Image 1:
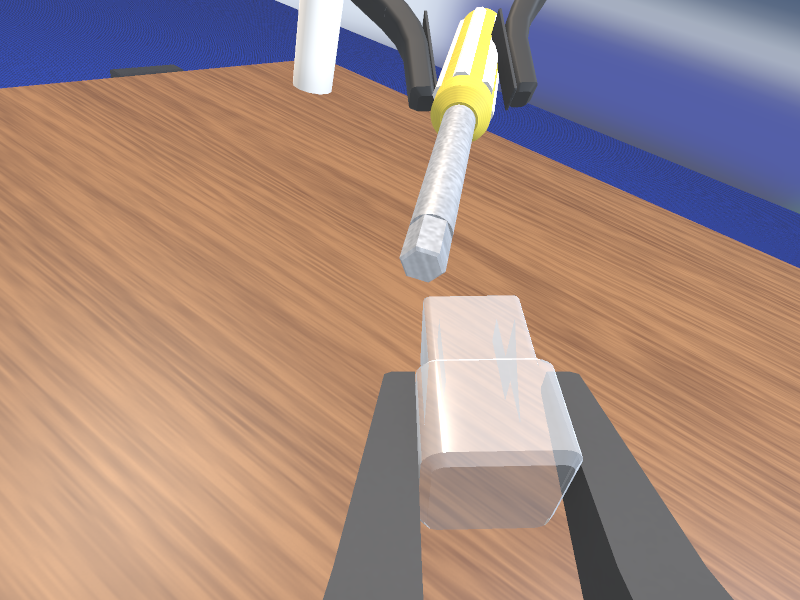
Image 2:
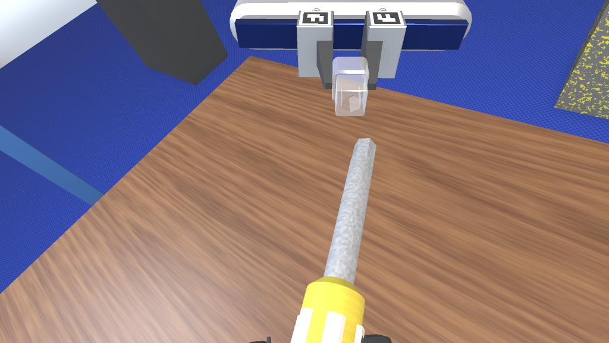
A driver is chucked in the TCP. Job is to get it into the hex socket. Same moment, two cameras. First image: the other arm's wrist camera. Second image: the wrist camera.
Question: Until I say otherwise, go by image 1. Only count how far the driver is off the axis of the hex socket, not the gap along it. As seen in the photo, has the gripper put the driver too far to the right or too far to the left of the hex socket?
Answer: It has put it too far to the left.
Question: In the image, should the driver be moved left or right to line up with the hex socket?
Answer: Right
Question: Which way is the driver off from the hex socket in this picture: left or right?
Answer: left
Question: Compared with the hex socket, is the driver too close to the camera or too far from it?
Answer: Too far
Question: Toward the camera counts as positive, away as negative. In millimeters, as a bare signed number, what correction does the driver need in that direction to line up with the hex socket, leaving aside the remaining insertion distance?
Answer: 4
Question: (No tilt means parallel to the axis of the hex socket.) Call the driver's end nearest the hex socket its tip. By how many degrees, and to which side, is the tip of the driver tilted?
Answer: 13° to the left
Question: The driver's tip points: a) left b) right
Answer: a
